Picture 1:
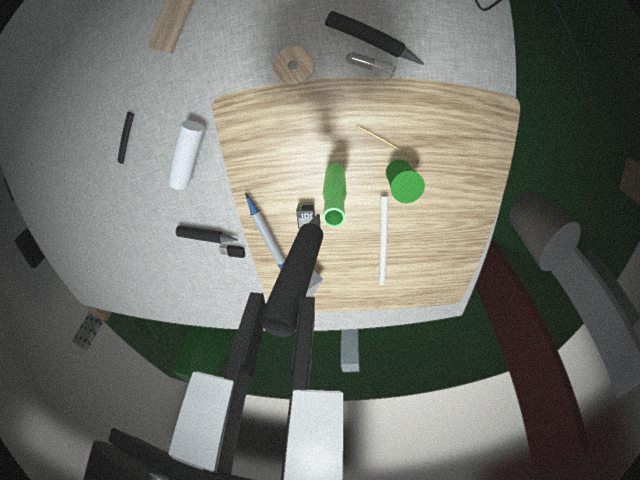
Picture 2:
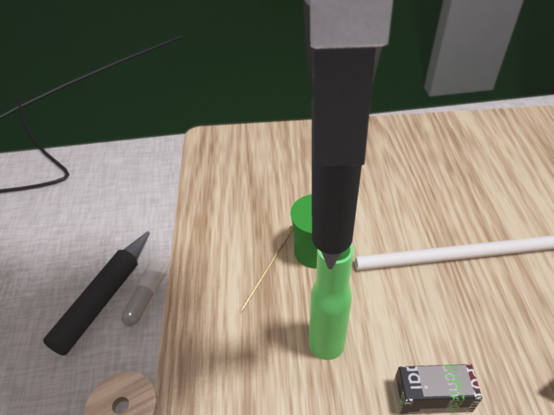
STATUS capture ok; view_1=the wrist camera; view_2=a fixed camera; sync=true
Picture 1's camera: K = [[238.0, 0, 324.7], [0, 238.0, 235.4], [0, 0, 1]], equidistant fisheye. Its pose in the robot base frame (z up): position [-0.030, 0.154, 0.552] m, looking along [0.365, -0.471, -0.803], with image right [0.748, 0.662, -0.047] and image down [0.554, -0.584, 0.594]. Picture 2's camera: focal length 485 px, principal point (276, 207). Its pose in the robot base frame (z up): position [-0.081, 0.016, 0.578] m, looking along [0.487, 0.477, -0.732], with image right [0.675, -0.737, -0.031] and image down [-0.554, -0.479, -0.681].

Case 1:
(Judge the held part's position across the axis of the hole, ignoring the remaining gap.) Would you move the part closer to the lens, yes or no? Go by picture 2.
No
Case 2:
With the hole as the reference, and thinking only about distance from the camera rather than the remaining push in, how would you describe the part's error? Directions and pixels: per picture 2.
Closer to the camera than the target
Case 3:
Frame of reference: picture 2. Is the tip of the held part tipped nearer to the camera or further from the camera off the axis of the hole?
Further
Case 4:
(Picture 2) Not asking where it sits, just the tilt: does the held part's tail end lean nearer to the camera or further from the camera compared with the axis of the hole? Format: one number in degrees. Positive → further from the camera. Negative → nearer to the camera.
-7
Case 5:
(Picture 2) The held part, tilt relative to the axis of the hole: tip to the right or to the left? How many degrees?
Right, 1 degree
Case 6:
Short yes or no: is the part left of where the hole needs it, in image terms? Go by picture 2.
Yes
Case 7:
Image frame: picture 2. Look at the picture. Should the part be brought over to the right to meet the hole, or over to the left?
right
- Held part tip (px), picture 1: (318, 215)
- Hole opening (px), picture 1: (333, 217)
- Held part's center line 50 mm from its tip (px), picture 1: (300, 263)
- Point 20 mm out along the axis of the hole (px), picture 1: (333, 234)
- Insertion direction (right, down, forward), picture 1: [0.05, -0.59, 0.80]
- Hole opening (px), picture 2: (335, 248)
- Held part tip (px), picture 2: (330, 266)
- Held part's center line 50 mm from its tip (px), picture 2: (334, 193)
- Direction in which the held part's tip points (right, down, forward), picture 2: [0.06, 0.59, 0.81]
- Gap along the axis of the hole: 0.0016 m
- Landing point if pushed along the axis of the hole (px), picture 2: (330, 269)
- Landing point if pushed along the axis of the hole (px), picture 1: (318, 213)
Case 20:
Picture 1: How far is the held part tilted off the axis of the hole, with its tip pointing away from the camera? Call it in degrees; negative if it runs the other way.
+1
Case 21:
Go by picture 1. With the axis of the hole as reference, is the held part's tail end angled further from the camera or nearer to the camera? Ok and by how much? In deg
Nearer, 1 degree
